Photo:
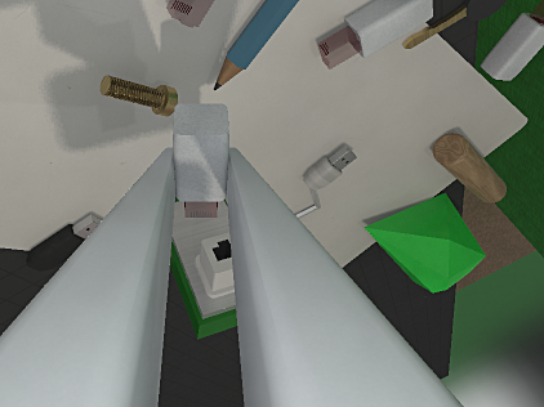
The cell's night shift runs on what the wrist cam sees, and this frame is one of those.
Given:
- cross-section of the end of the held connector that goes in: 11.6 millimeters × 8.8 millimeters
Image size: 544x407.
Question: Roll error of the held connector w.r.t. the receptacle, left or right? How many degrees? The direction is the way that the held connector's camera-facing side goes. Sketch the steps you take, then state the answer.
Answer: Across its leading end, its midline runs from (185,210) to (216,210)
Matched to the receptacle, that would run from (186,215) to (215,206)
So it's rolled about 20° left
=> Left, 20°
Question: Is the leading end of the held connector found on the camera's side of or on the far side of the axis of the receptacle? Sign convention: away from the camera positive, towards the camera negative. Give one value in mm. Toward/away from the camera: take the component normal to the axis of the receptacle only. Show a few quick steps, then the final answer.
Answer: Leading end at (201,210), receptacle at (227,251)
Gap along the axis ≈ 40.8 mm
Pushed straight in, it lands at (195,266)
Its miss has a component of 20.2 px towards the camera
Scale that way ≈ 2.01 px/mm
Offset = 20.2 / 2.01 = 10.0 mm
=> -10.0
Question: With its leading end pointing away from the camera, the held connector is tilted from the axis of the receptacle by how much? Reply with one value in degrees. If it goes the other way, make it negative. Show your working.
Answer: If it were straight, the held connector would be seen about 36° from end-on
It's seen about 34° from end-on
Its back end leans 36 - 34 = 2° towards the camera, so its leading end points away from the camera
=> 2
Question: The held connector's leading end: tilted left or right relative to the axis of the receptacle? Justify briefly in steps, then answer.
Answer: Leading end at (201,210)
30 mm back along its center line: (201,158)
If it were straight, that would be at (206,156)
The difference has a component of 5.3 px left
At about 3.1 px/mm, that's 5.3 / 3.1 = 1.7 mm
Its back end leans asin(1.7 / 30) = 3° that way, so its leading end points right
=> Right
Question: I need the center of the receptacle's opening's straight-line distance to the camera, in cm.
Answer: 22.7 cm
